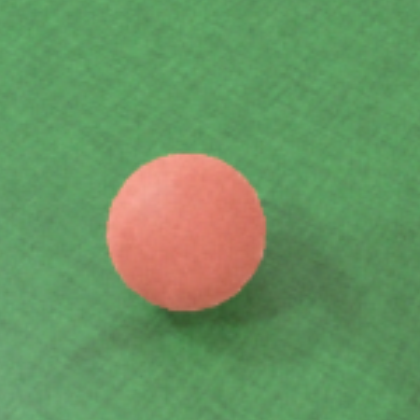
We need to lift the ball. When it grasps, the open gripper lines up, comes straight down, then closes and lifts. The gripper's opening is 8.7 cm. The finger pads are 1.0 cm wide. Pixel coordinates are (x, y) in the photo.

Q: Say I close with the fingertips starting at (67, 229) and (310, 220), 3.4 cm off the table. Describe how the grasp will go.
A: It's held firmly, and lifts cleanly.
